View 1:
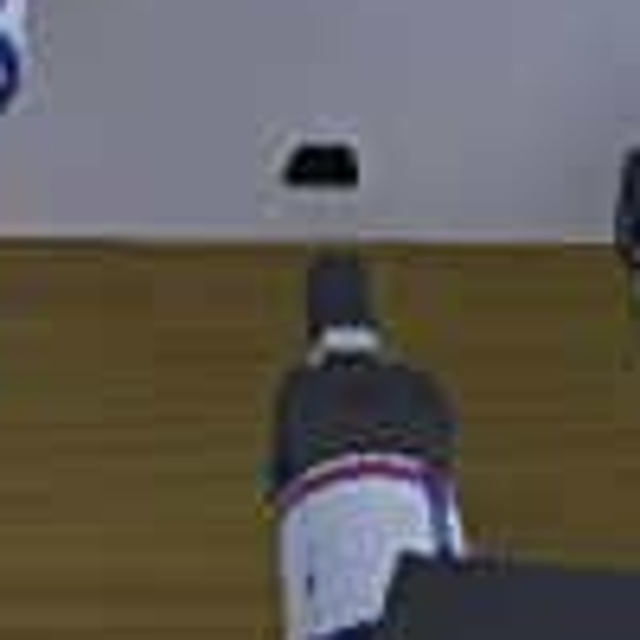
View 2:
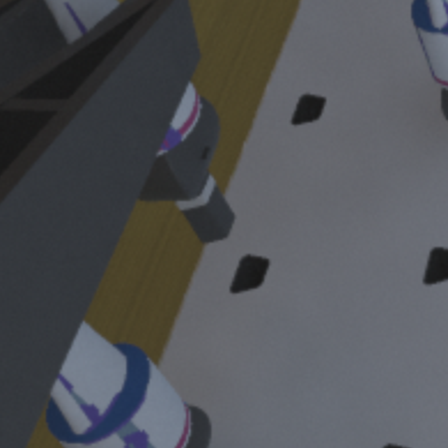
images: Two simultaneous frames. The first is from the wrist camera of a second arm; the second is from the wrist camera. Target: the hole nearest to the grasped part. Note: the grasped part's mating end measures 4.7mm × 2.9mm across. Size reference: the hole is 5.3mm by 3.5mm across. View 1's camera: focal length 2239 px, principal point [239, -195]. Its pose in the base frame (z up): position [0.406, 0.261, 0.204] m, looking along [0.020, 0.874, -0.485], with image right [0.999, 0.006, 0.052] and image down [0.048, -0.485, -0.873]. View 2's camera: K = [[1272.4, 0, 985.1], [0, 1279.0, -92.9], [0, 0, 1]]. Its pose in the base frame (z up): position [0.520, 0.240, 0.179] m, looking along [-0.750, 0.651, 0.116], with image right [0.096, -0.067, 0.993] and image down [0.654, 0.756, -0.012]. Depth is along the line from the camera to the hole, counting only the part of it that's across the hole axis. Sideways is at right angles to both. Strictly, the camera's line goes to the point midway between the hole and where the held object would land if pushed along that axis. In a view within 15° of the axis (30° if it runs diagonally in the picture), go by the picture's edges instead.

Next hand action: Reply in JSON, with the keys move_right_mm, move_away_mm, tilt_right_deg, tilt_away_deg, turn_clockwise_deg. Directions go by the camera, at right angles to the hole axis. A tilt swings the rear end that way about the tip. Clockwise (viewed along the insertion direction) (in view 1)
{"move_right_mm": -0.2, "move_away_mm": -0.1, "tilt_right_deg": 0, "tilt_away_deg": 0, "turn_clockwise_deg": 0}
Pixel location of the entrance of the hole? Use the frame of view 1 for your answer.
[322, 166]
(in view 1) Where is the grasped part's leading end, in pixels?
[337, 269]
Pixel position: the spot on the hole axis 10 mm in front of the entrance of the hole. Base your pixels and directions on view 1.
[333, 256]
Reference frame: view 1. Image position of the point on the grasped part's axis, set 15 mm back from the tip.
[357, 428]
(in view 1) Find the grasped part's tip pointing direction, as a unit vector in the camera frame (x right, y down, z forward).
[-0.05, -0.49, 0.87]
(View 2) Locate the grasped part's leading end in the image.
[220, 227]
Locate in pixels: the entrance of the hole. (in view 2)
[250, 273]
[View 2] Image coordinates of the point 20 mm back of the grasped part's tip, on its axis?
[160, 130]
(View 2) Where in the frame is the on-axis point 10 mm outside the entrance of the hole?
[224, 231]
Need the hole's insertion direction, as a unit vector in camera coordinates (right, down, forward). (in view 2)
[-0.07, 0.72, 0.69]
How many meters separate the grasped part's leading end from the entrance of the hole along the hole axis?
0.0112 m
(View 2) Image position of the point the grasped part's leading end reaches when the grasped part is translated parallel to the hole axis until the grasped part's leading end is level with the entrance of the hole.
[249, 274]
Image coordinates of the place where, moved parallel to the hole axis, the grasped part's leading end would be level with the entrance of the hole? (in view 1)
[324, 167]
